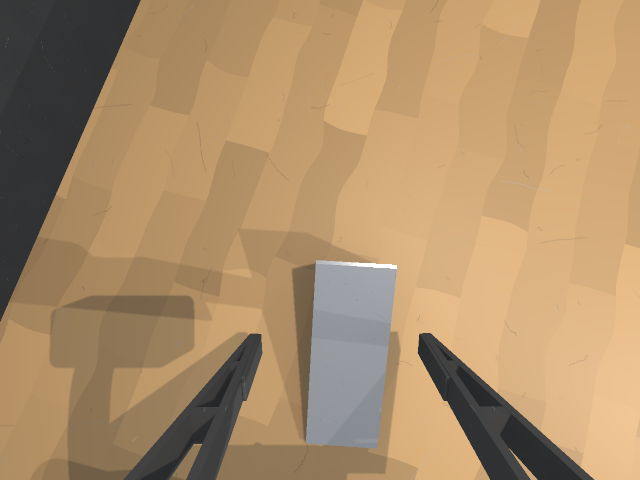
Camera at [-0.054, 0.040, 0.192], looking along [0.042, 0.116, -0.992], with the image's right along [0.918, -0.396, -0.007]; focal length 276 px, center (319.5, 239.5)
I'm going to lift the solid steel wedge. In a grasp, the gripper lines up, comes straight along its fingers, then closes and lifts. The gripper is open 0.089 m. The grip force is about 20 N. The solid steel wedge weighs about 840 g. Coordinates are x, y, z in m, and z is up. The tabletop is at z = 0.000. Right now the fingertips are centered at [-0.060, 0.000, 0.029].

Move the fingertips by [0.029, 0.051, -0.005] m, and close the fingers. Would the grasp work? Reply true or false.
false

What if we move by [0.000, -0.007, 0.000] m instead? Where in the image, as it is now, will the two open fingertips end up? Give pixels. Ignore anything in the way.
[266, 354] and [423, 354]

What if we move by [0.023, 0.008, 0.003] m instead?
[292, 314] and [450, 313]
